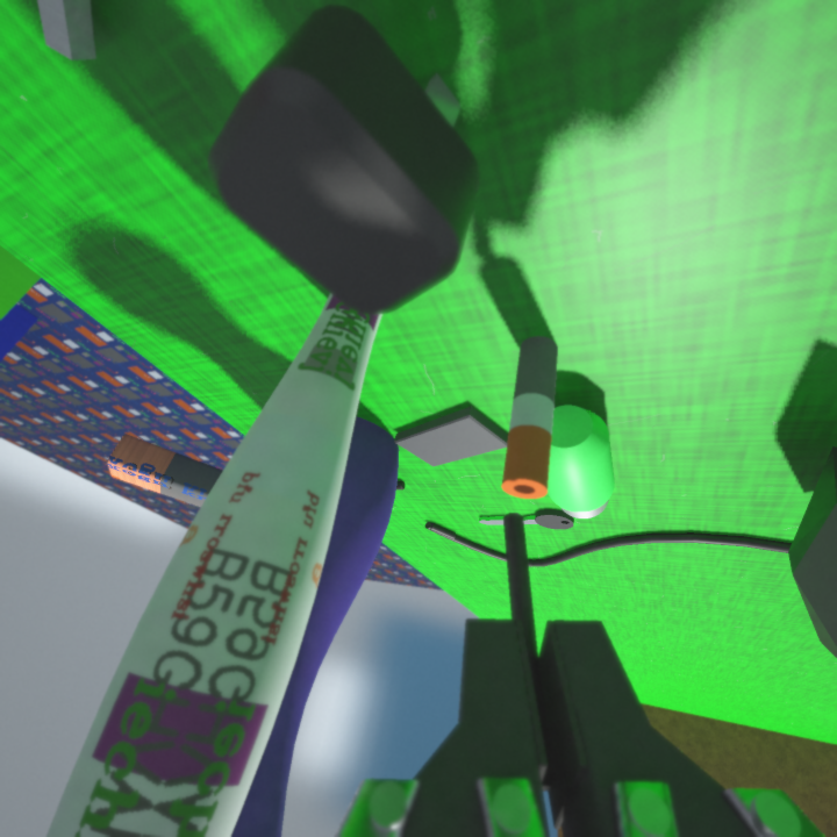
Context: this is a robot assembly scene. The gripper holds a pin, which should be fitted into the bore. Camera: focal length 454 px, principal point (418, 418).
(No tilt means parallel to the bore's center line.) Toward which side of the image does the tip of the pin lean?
Left
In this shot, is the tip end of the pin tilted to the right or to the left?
It's tilted to the left.
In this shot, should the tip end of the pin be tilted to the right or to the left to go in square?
It should be tilted to the right.
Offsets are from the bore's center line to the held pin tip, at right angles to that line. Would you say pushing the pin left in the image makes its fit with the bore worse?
Yes
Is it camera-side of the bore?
Yes.
